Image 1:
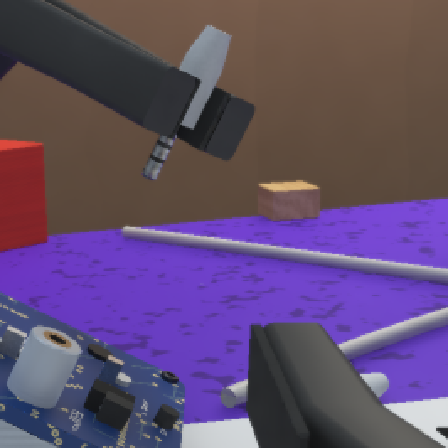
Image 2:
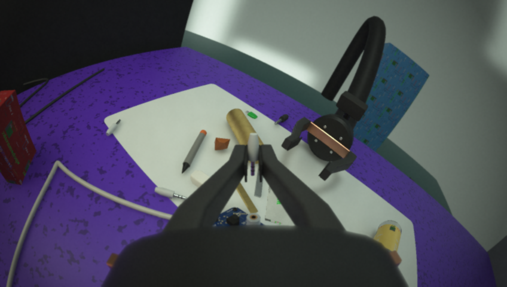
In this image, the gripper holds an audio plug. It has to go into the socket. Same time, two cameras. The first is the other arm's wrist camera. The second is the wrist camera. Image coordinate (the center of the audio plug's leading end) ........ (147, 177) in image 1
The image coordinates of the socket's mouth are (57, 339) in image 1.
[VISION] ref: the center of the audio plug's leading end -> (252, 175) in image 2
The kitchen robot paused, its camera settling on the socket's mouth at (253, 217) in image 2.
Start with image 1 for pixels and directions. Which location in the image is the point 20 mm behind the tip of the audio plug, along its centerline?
(188, 94)

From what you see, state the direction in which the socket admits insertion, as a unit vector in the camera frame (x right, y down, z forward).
[-0.42, 0.86, 0.30]

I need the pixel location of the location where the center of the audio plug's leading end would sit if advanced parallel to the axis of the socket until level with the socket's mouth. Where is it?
(67, 343)

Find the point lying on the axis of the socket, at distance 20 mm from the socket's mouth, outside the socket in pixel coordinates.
(93, 264)

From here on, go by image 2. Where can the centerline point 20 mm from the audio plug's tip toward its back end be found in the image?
(253, 152)

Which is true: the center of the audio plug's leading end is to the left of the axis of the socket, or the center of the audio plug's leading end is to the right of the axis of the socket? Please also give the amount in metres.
0.0020 m left

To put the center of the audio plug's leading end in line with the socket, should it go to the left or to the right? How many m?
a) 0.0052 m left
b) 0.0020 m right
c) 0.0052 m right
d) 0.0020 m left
b

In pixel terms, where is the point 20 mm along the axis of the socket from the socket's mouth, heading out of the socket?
(254, 199)

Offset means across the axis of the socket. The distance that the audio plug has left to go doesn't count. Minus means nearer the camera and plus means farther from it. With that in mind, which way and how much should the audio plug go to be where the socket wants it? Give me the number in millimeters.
-1.6 mm

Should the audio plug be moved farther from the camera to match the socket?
No

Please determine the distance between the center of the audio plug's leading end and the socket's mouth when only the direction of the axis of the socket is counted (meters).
0.0432

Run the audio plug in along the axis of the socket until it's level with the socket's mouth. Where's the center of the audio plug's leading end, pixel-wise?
(251, 215)
